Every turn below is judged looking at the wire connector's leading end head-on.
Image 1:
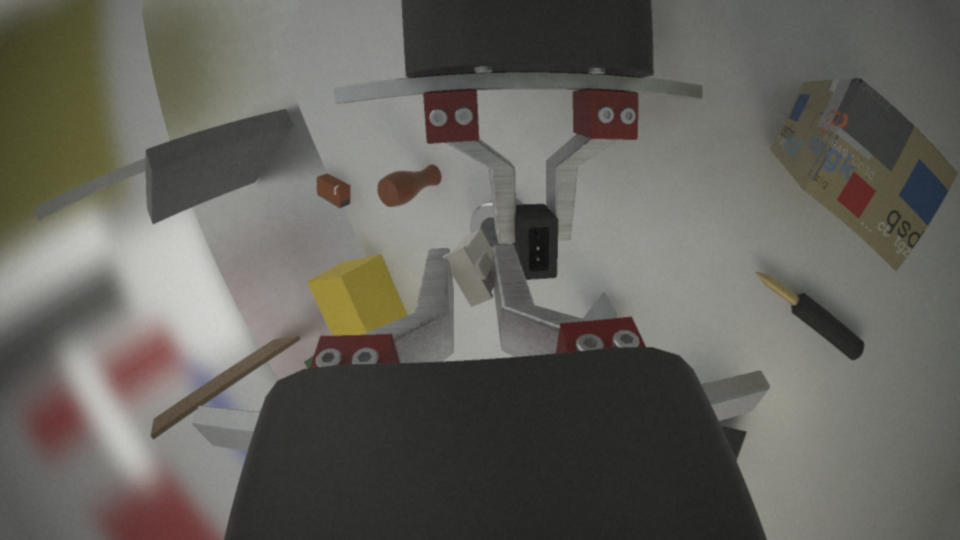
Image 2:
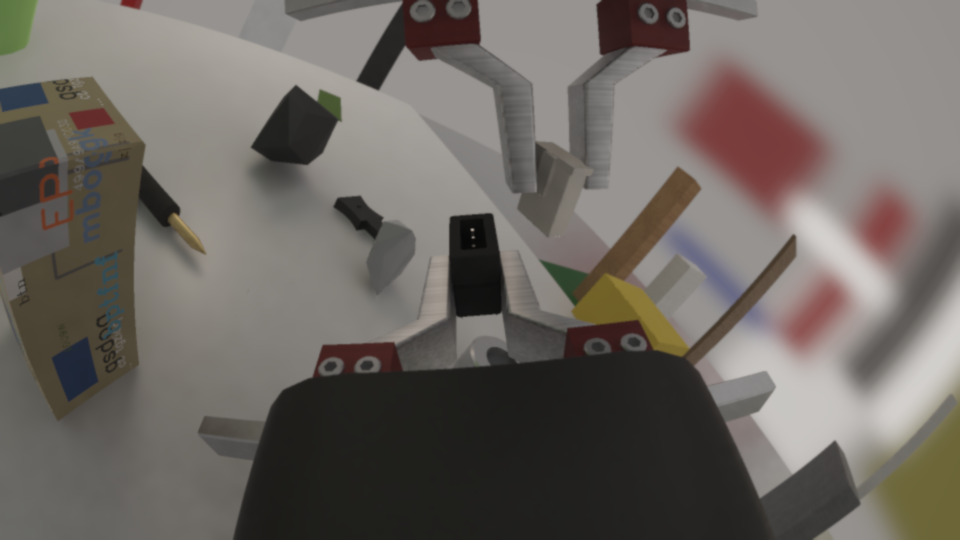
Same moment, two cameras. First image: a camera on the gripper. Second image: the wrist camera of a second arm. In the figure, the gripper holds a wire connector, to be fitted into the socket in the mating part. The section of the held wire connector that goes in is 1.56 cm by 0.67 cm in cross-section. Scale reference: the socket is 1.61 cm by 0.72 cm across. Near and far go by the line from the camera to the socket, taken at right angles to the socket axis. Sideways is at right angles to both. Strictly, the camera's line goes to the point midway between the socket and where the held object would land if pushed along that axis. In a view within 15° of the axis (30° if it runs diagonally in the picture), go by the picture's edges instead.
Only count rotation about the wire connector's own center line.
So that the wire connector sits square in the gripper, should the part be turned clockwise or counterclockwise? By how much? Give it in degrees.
Counterclockwise, 26.4 degrees
